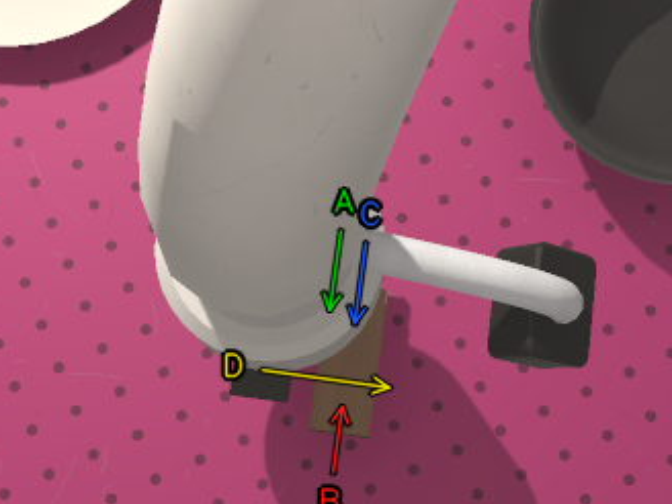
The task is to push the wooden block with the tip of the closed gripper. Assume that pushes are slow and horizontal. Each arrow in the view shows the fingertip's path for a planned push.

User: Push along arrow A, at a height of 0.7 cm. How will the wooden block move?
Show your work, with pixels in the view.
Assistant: The push goes from (341, 230) to (329, 310).
In the view, it goes mostly down.
The center of mass is at (349, 360).
The push's line passes left of the center of mass.
Pushing down, left of the center of mass, turns it counterclockwise.
Answer: It slides, and turns counterclockwise by about 10° (seen from above).
